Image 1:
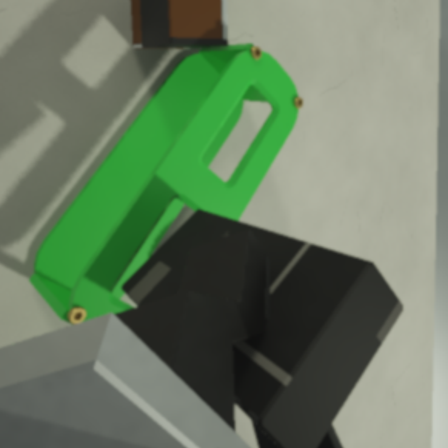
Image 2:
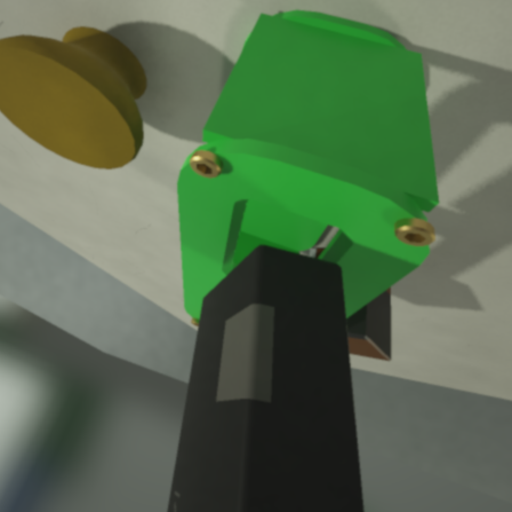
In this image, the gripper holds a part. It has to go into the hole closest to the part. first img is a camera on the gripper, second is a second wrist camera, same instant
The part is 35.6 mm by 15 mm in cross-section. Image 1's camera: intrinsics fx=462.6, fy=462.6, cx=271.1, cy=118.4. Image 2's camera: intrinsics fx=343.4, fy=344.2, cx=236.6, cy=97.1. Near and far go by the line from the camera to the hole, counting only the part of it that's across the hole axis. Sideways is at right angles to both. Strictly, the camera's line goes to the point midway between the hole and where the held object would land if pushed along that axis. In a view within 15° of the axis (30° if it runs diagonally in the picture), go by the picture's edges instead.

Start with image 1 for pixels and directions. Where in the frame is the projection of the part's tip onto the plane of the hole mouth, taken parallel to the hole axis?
(167, 256)
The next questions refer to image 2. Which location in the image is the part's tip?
(261, 282)
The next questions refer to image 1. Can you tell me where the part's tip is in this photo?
(174, 260)
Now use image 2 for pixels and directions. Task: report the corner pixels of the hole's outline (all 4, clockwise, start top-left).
(245, 203), (344, 236), (294, 298), (228, 274)
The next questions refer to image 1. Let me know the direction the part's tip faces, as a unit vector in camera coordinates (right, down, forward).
[-0.55, 0.03, 0.84]
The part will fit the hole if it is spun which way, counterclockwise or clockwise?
counterclockwise
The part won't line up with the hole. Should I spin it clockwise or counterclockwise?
Spin it 13° counterclockwise.
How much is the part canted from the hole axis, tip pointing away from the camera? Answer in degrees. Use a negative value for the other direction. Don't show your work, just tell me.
11
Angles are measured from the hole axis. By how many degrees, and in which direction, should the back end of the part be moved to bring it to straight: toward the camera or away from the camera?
11°, away from the camera
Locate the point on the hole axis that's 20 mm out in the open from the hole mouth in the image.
(194, 274)
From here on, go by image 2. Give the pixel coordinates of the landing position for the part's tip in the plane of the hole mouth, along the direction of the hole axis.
(267, 257)
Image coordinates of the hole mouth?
(274, 259)
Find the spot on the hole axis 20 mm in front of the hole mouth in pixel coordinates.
(247, 379)
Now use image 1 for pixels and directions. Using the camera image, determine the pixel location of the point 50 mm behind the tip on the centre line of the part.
(249, 304)
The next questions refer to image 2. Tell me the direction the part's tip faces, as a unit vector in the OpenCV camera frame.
[0.12, -0.70, 0.70]
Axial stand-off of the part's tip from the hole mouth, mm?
5.0 mm
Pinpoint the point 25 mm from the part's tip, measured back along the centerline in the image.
(249, 469)
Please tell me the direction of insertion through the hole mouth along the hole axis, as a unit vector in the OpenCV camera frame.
[0.30, -0.67, 0.68]
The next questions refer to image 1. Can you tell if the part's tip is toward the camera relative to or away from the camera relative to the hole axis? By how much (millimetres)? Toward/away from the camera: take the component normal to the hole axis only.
Away, 1.5 mm
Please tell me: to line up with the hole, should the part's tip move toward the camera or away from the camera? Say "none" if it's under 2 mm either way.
none
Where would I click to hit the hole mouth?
(163, 255)
